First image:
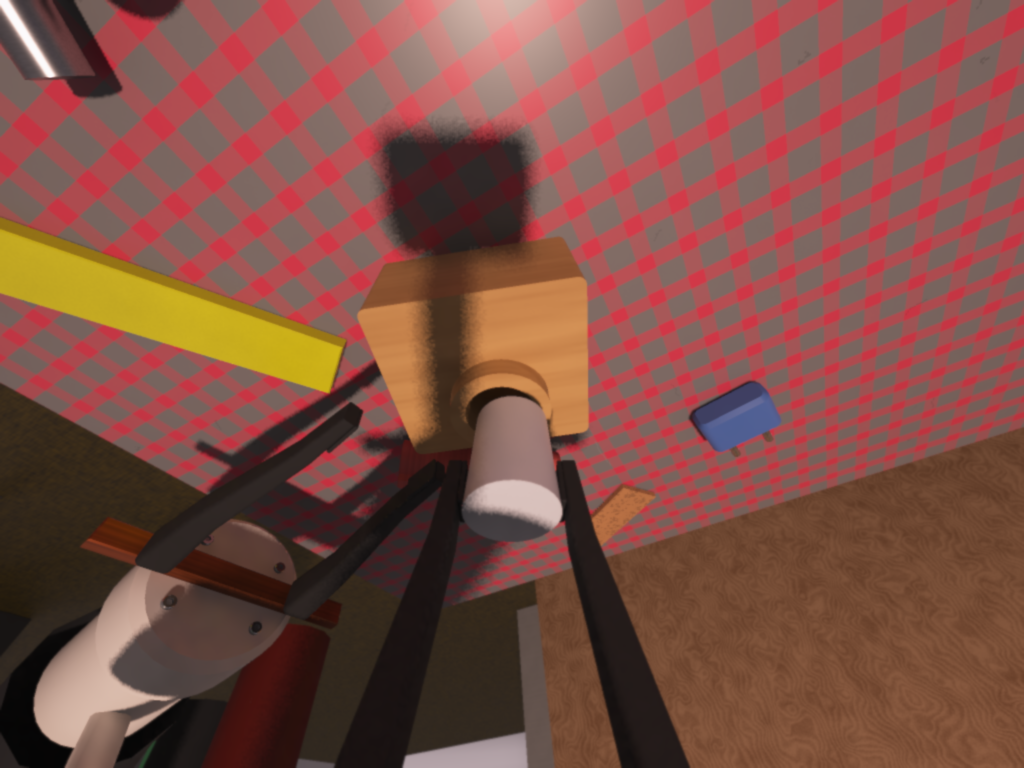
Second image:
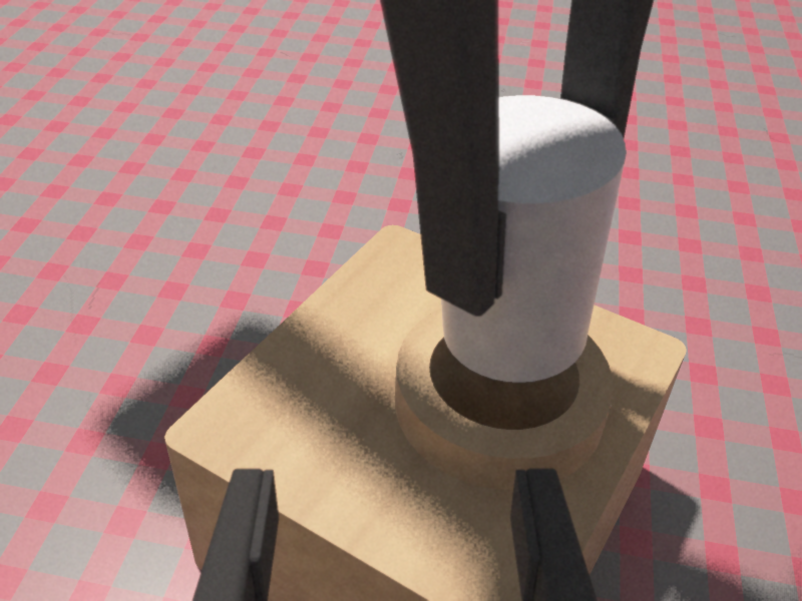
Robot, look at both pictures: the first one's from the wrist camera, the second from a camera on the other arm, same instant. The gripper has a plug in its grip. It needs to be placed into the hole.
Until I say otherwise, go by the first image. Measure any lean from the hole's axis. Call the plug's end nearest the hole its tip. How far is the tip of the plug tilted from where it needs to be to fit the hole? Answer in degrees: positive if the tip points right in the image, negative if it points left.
+3.4°

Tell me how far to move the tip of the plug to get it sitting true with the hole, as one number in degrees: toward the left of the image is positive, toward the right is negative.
3.4°

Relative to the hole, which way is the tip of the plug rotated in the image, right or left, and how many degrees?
Right, 3.4 degrees

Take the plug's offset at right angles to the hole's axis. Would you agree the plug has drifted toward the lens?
Yes

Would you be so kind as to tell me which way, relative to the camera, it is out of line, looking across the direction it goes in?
Toward the camera

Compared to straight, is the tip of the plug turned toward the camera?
No

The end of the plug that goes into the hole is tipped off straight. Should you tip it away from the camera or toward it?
toward

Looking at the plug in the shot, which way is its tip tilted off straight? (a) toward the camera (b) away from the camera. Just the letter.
b

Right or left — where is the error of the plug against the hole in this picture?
Right

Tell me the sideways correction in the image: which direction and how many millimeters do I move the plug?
Left, 4 mm

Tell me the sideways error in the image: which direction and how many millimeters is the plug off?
Right, 4 mm
